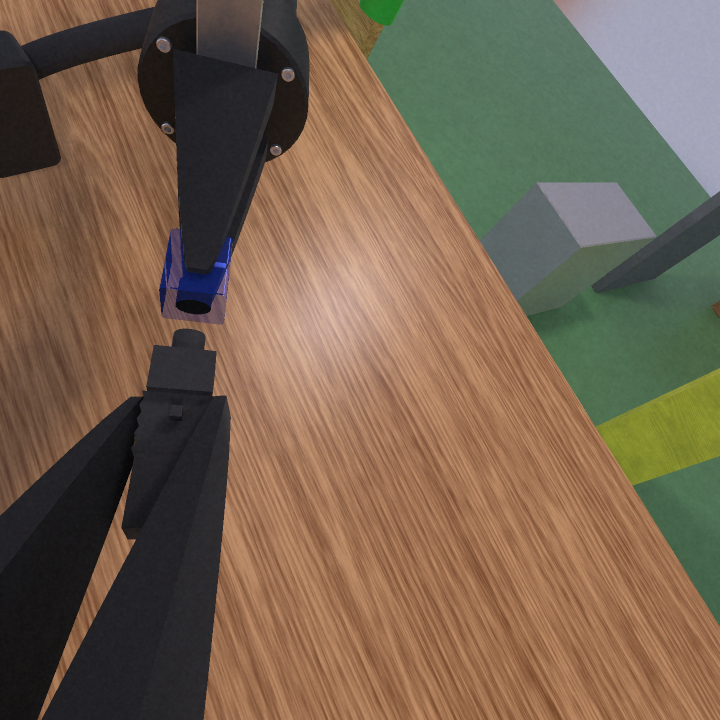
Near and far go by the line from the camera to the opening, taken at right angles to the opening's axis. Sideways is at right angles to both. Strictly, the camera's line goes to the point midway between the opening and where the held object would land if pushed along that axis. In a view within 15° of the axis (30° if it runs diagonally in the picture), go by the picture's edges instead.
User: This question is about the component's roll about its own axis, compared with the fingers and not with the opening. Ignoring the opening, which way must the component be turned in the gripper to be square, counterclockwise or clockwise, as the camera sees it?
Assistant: It must be turned counterclockwise in the gripper.
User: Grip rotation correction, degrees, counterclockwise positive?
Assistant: +16°
